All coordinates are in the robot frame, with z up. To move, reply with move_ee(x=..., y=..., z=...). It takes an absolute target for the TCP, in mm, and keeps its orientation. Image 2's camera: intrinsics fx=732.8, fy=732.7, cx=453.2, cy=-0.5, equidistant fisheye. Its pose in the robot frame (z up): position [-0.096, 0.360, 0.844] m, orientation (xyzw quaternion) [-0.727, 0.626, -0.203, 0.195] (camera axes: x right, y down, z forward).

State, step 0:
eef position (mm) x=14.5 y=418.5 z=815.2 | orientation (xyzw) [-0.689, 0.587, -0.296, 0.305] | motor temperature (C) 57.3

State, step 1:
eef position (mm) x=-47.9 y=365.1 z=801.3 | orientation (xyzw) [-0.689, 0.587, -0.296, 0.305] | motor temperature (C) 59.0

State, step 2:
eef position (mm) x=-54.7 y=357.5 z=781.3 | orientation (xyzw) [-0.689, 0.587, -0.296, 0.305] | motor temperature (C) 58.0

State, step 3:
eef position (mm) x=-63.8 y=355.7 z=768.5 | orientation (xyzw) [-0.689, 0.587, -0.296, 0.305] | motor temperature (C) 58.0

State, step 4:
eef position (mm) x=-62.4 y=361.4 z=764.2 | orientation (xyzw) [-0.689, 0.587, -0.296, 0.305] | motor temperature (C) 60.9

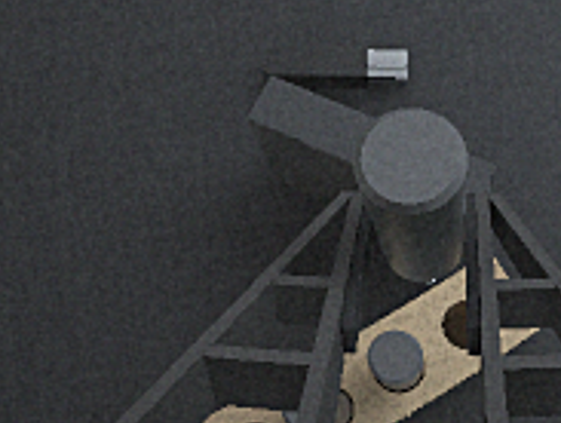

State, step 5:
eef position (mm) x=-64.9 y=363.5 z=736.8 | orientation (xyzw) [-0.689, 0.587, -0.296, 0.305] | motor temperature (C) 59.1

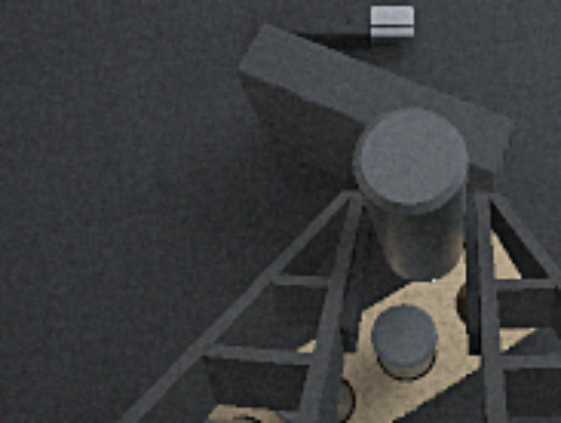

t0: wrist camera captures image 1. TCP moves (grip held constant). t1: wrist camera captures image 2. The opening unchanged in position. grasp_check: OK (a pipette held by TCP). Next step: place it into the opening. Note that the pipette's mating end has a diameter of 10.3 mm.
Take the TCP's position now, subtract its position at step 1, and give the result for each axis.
x=-17.0 y=-1.6 z=-64.5
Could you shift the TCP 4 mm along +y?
move_ee(x=-64.9, y=367.5, z=736.8)
